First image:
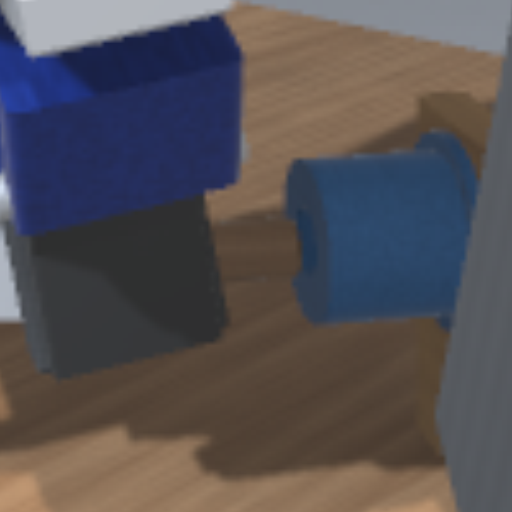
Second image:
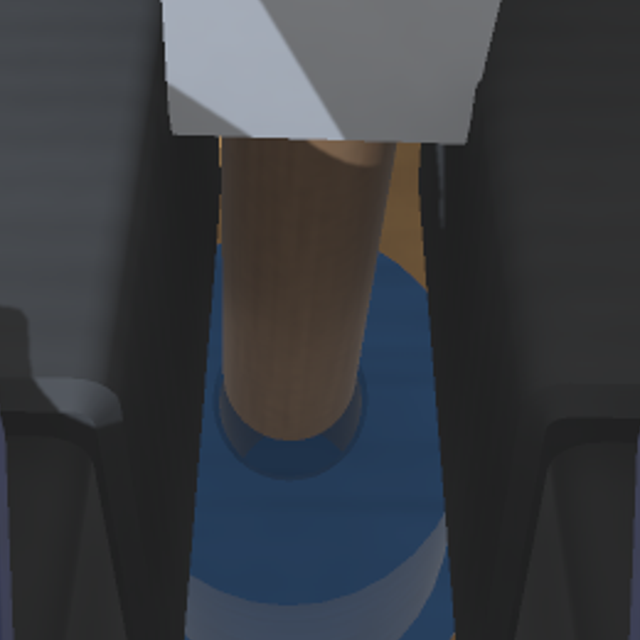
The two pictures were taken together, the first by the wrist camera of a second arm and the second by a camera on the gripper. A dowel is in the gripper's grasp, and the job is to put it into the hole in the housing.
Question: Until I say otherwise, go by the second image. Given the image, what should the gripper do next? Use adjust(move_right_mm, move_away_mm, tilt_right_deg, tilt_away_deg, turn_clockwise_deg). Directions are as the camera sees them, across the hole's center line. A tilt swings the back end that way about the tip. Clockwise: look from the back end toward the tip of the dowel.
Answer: adjust(0.0, -0.6, -3, 0, 0)
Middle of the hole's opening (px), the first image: [306, 241]
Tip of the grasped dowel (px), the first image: [296, 247]
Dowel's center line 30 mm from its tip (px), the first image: [29, 262]
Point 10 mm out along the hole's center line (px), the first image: [218, 247]
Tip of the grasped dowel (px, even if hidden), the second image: [289, 374]
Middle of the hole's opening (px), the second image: [290, 396]
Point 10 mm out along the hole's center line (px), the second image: [286, 309]
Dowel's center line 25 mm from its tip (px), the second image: [311, 95]
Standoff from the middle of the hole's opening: 1 mm
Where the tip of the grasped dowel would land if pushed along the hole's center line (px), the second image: [289, 383]
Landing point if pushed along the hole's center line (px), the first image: [306, 247]
